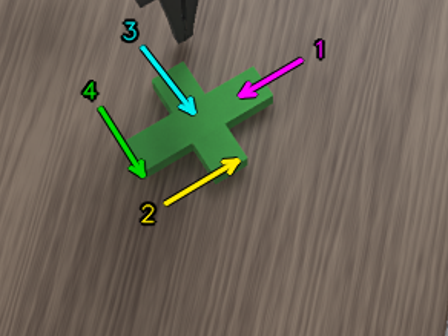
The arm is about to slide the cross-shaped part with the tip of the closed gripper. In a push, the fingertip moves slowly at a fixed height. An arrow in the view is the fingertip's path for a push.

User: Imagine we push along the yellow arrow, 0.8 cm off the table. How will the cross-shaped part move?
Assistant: It slides, and turns counterclockwise by about 25° (seen from above).
